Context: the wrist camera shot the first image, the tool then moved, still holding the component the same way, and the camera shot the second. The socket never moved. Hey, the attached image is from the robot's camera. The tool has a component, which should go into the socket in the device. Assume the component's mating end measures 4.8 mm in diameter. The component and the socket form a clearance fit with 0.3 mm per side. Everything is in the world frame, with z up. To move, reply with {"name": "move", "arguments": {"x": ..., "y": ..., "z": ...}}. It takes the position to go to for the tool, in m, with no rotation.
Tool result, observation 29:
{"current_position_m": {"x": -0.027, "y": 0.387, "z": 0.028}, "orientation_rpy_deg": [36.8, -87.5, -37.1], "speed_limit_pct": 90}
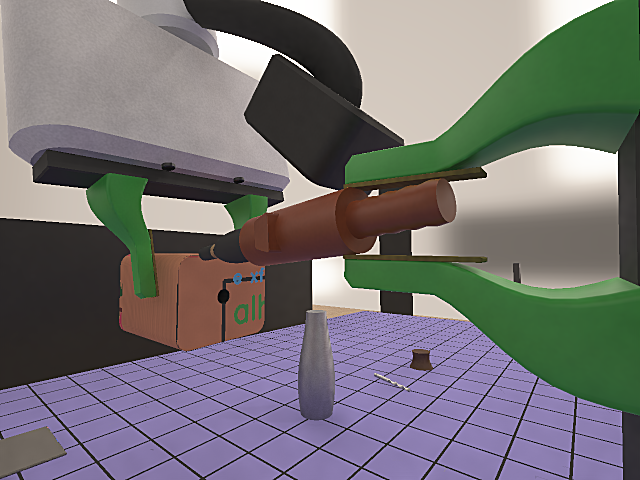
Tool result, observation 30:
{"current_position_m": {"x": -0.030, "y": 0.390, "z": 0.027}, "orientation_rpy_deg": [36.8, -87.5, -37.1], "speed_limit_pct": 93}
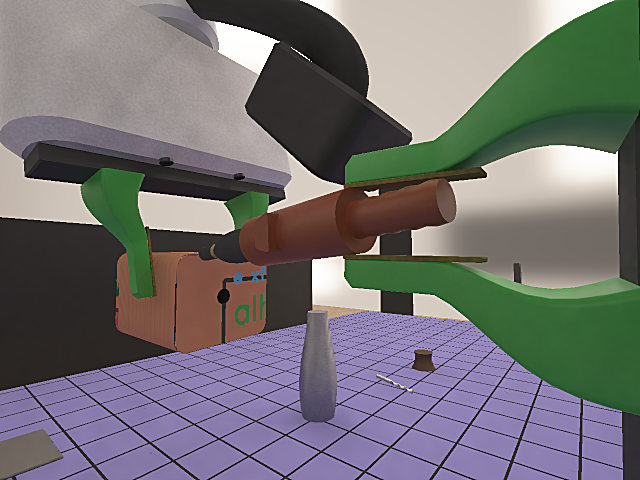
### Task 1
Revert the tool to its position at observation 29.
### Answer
{"name": "move", "arguments": {"x": -0.027, "y": 0.387, "z": 0.028}}
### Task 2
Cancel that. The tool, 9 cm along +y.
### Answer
{"name": "move", "arguments": {"x": -0.030, "y": 0.480, "z": 0.027}}
